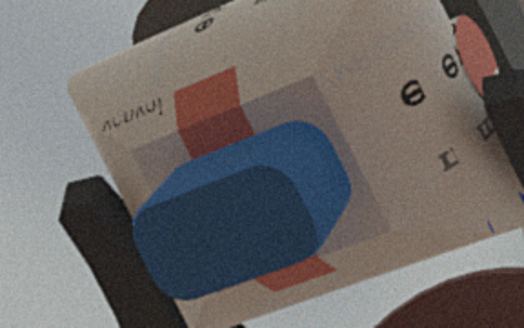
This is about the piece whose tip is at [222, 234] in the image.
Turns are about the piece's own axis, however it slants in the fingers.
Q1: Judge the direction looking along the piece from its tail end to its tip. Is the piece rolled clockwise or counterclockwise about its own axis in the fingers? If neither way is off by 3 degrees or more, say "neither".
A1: clockwise
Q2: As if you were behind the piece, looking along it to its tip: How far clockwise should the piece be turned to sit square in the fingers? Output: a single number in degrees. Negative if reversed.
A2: -9
